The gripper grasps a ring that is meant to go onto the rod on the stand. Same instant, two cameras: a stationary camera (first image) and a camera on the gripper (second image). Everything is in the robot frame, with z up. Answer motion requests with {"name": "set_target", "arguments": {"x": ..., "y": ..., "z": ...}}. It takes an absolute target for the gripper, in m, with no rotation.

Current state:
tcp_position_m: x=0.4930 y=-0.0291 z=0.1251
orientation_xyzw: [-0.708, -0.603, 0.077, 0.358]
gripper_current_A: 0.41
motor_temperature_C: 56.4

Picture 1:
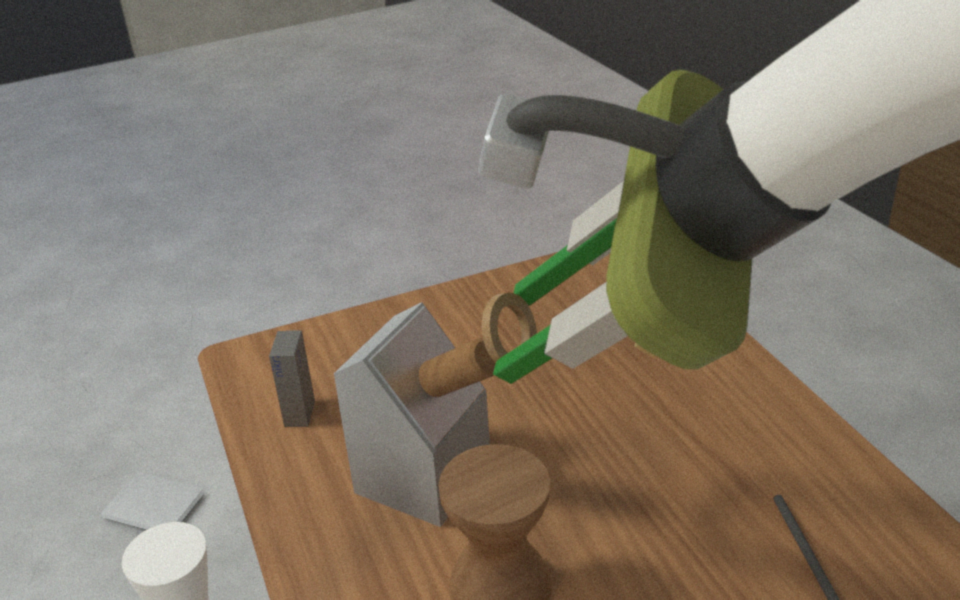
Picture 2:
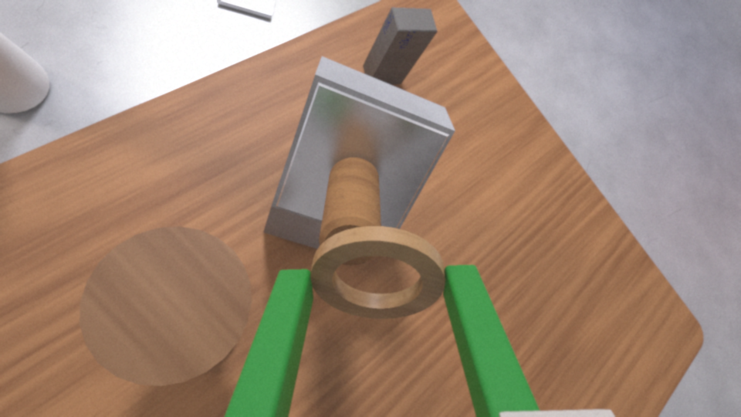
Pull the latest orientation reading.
[-0.708, -0.603, 0.077, 0.358]
